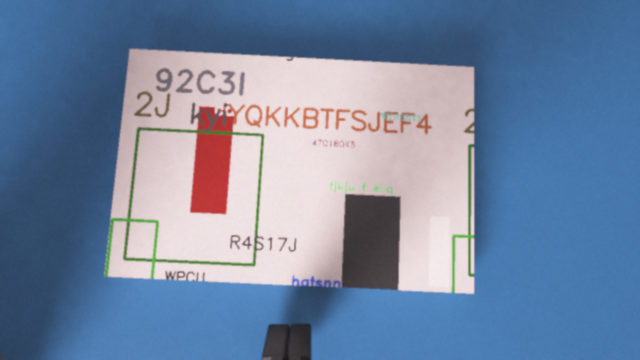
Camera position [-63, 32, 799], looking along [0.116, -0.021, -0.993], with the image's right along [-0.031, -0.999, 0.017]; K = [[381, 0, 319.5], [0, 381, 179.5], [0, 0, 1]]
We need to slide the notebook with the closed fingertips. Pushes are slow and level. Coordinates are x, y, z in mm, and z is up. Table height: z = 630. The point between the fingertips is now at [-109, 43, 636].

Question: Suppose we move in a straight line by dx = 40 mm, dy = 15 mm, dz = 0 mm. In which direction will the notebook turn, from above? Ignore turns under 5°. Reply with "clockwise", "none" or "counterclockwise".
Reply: clockwise
